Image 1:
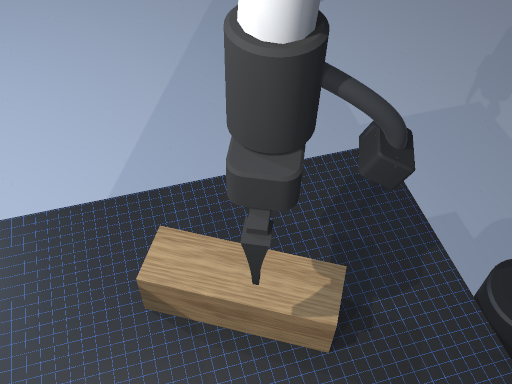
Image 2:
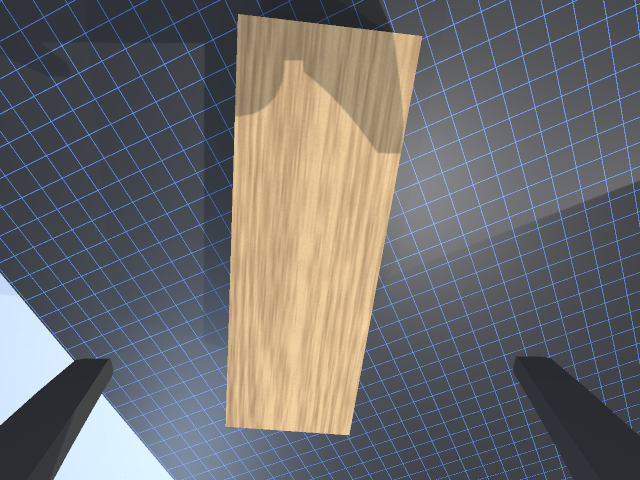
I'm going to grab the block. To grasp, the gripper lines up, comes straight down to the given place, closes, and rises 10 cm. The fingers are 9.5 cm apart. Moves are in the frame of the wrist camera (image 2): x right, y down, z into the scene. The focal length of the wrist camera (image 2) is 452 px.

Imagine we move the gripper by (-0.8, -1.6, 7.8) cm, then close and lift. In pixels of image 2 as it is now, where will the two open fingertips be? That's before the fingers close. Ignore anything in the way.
(179, 272) and (411, 272)

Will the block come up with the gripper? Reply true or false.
false
